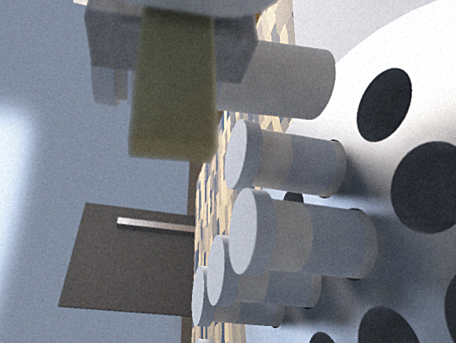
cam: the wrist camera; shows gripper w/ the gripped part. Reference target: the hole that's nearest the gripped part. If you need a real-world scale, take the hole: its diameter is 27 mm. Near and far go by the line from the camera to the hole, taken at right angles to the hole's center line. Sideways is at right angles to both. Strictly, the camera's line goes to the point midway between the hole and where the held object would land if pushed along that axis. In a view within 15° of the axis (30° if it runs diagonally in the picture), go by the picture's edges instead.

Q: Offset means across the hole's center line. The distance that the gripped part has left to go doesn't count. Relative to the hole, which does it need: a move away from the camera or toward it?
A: toward
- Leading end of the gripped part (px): [318, 86]
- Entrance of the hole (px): [381, 105]
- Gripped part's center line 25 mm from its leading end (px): [254, 78]
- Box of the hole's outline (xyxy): [356, 67, 412, 142]
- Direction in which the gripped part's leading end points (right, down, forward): [0.99, 0.07, 0.15]
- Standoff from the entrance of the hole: 22.0 mm
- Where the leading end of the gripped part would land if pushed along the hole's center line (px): [370, 96]
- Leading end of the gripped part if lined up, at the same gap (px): [325, 94]
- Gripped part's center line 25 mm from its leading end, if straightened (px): [254, 73]
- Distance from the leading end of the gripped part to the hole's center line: 7.9 mm
